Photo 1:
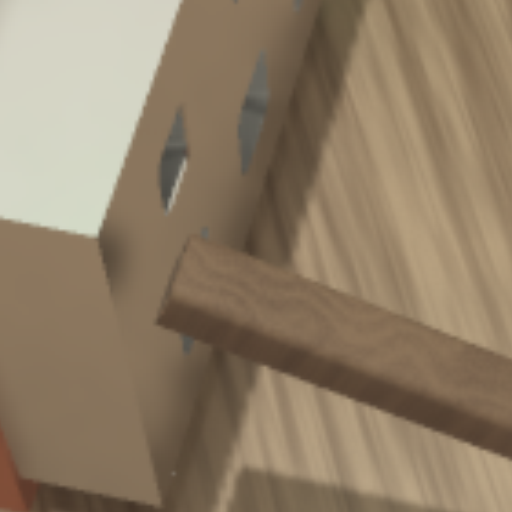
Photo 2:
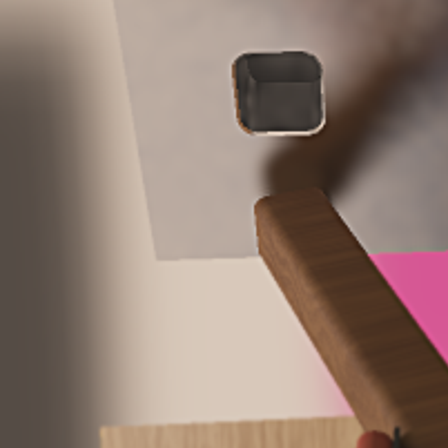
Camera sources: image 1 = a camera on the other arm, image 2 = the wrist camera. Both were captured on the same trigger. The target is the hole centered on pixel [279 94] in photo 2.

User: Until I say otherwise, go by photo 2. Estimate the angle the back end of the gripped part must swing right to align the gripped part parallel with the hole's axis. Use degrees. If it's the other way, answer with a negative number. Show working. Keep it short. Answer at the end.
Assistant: Tip at [290, 223]
50 mm back along its center line: [393, 378]
If it were straight, that would be at [278, 393]
The difference has a component of 113.0 px right
At about 6.86 px/mm, that's 113.0 / 6.86 = 16.5 mm
Its back end leans asin(16.5 / 50) = 19° that way, so its tip points left
=> -19
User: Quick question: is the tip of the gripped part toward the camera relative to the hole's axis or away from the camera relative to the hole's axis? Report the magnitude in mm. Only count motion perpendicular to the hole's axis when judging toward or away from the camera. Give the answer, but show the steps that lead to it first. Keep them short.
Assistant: Photo 2: tip at [290, 223], hole at [279, 94]
Photo 1: tip at [172, 278], hole at [174, 160]
Let g be the gap along the axis, d the offset away from photo 2's camera, and s the offset to the right in photo 2
s ≈ 3.8 mm
In photo 2 it looks 22.0 mm out along the axis: 0.4 g + 0.92 d - 0.02 s = 22.0
In photo 1 it looks 3.0 mm out along the axis: 0.97 g - 0.16 d + 0.17 s = 3.0
Solving: g = 6.0 mm, d = 21.4 mm
=> away, 21.4 mm
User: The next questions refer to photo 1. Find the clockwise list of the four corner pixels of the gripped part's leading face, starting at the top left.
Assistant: [193, 227], [170, 294], [152, 328], [174, 263]
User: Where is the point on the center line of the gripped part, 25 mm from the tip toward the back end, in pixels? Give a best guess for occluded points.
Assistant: [317, 334]
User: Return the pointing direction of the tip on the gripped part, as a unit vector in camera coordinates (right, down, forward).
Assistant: [-0.91, -0.35, -0.23]
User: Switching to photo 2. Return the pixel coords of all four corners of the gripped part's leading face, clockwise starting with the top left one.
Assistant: [252, 197], [322, 184], [326, 246], [258, 260]
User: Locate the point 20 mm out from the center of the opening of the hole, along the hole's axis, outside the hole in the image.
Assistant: [274, 146]
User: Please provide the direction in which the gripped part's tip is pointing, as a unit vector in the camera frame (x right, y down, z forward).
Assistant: [-0.43, -0.54, 0.72]
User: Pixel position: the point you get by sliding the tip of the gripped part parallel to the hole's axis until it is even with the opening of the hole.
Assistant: [291, 207]
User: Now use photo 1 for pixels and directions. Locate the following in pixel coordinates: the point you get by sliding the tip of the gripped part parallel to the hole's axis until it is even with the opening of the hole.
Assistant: [137, 271]
